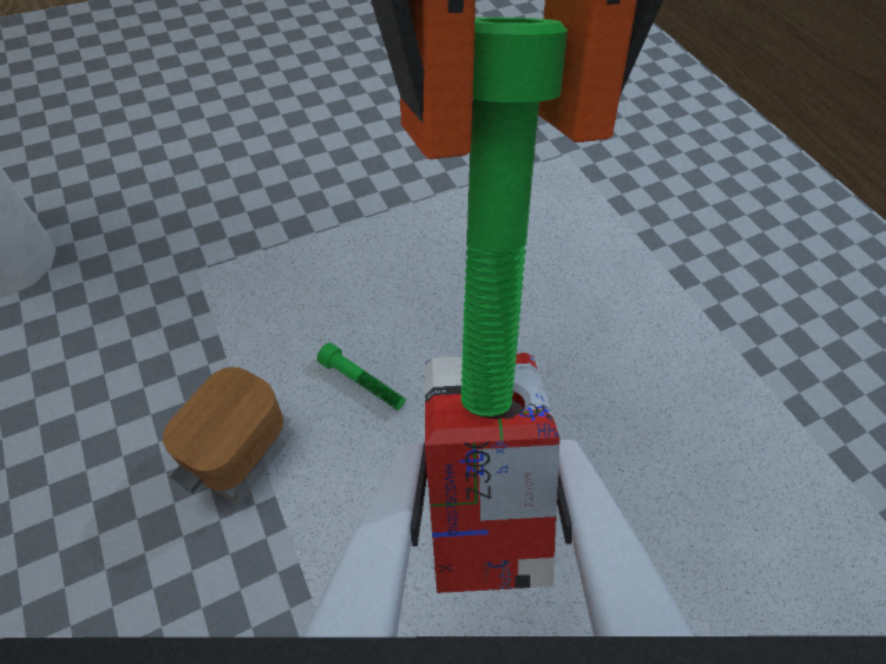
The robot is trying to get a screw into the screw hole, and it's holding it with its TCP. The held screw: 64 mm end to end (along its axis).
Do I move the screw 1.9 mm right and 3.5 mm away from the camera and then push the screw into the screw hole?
No. Swing the screw's tail end 4° left and 4° away from the camera, pivoting on its tip. Then make that move, and push it straight in.
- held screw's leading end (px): (486, 401)
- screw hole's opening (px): (496, 398)
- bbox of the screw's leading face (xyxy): [461, 386, 511, 417]
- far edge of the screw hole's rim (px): (495, 383)
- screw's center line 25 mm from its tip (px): (493, 282)
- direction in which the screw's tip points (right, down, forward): [-0.01, 0.86, 0.51]
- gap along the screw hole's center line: 1.7 mm
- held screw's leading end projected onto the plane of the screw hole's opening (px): (486, 408)
